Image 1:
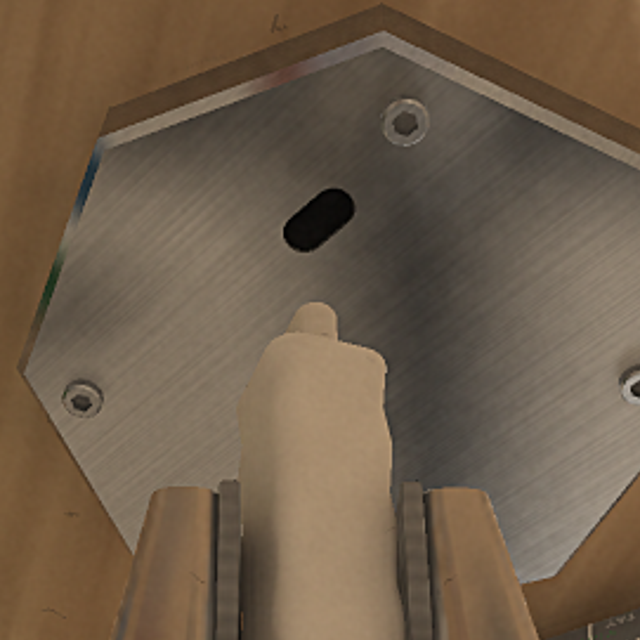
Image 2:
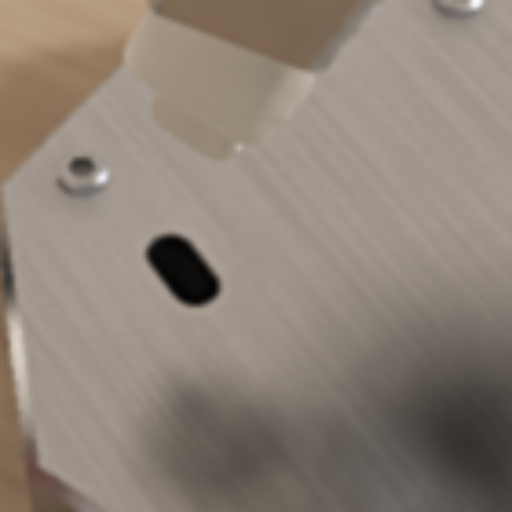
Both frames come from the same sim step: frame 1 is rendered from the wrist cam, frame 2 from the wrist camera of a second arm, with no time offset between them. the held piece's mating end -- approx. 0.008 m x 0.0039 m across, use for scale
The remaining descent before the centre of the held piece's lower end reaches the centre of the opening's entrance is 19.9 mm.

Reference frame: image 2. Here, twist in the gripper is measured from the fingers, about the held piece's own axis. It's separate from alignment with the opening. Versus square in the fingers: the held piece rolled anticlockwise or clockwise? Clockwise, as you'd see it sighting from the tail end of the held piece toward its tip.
Clockwise
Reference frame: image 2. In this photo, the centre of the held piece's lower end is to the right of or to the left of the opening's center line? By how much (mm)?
1.0 mm right
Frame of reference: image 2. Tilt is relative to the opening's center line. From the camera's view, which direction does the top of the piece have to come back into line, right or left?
Left
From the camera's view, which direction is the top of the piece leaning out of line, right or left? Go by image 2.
Right
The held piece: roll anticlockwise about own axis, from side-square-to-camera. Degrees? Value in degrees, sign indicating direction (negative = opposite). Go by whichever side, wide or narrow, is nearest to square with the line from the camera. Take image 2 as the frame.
-15.8
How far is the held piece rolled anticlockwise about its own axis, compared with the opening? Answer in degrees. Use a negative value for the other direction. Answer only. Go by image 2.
+25.8
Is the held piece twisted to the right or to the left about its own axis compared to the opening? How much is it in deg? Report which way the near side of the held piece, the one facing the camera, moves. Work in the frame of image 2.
25.8° right
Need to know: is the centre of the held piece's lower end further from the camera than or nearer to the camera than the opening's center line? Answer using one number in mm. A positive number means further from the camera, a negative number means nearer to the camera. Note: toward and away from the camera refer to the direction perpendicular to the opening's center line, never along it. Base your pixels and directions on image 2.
-0.8
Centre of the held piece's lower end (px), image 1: (307, 330)
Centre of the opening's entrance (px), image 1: (318, 220)
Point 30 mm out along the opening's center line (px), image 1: (309, 380)
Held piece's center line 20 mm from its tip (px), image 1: (314, 502)
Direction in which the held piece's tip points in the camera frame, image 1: [-0.01, -0.84, 0.54]
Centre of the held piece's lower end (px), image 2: (193, 129)
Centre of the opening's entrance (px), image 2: (182, 269)
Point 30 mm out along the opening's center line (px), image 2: (180, 36)
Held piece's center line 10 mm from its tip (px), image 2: (227, 47)
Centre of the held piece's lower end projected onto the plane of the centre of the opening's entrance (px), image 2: (194, 276)
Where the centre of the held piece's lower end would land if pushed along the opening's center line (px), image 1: (313, 231)
